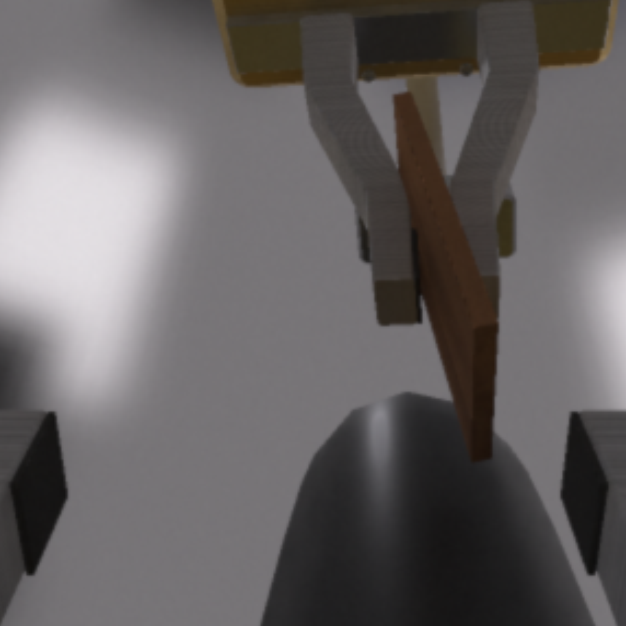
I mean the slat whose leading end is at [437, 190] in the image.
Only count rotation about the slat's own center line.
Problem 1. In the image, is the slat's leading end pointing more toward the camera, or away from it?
Toward
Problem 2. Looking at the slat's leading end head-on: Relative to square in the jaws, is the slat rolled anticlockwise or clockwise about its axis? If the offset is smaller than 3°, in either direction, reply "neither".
Anticlockwise
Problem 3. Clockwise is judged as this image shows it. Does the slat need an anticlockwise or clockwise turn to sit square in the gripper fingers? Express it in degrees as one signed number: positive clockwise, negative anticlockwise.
11
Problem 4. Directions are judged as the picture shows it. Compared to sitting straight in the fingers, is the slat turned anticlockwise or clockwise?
Anticlockwise
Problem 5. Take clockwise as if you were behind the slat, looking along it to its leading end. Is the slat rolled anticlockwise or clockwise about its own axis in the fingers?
Clockwise
